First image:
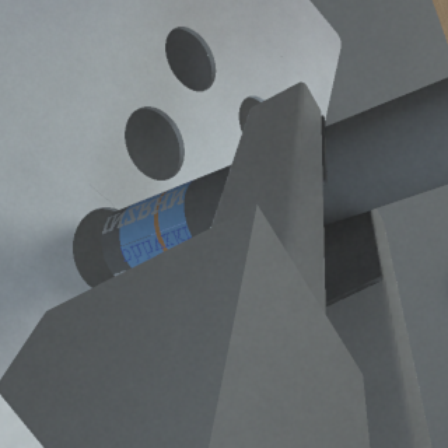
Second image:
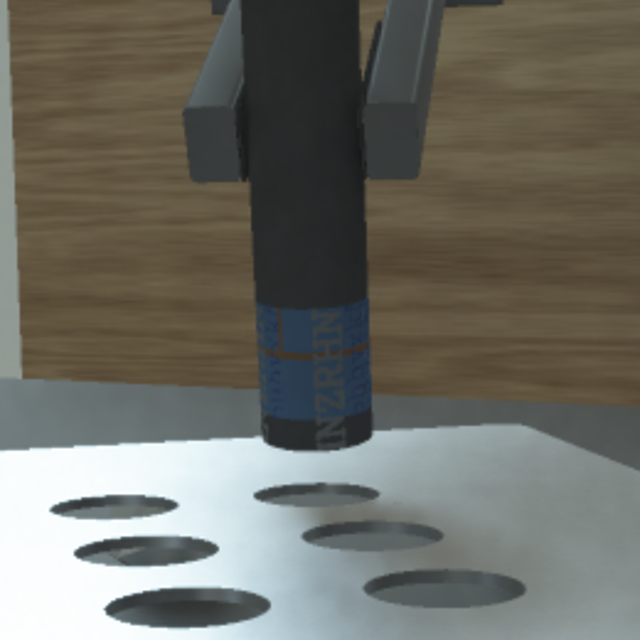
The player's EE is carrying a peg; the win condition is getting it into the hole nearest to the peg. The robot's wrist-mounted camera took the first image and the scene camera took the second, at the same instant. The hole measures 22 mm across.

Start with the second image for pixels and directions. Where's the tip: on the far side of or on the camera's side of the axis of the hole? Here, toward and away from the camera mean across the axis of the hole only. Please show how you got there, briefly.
The second image: tip at (317, 434), hole at (316, 494)
The first image: tip at (131, 247), hole at (110, 250)
Let g be the gap along the axis, d the offset away from the second image's camera, and s the offset to the right in the second image
s ≈ 0.3 mm
In the second image it looks 10.3 mm out along the axis: 0.98 g + 0.19 d = 10.3
In the first image it looks 4.8 mm out along the axis: 0.63 g - 0.66 d - 0.42 s = 4.8
Solving: g = 10.1 mm, d = 2.2 mm
So: far side
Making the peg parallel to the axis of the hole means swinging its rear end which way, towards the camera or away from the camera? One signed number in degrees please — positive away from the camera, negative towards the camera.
8
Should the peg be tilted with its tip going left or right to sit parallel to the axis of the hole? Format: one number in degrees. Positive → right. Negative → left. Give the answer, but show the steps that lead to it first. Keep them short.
Tip at (317, 434)
50 mm back along its center line: (305, 147)
If it were straight, that would be at (312, 143)
The difference has a component of 7.0 px left
At about 5.97 px/mm, that's 7.0 / 5.97 = 1.2 mm
Its rear end leans asin(1.2 / 50) = 1° that way, so its tip points right
So: -1
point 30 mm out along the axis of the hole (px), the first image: (195, 225)
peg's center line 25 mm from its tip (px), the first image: (213, 217)
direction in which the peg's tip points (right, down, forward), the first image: [-0.85, 0.35, 0.40]
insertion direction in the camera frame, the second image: [0.02, 0.99, 0.13]
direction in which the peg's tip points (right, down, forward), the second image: [0.05, 0.96, 0.27]
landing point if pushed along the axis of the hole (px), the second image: (318, 492)
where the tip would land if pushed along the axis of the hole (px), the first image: (105, 255)
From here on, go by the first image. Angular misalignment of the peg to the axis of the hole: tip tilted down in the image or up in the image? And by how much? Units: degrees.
3 degrees down
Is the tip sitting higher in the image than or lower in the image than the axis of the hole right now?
lower
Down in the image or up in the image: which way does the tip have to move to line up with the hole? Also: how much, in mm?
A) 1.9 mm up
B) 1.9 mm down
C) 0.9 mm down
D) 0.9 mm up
D
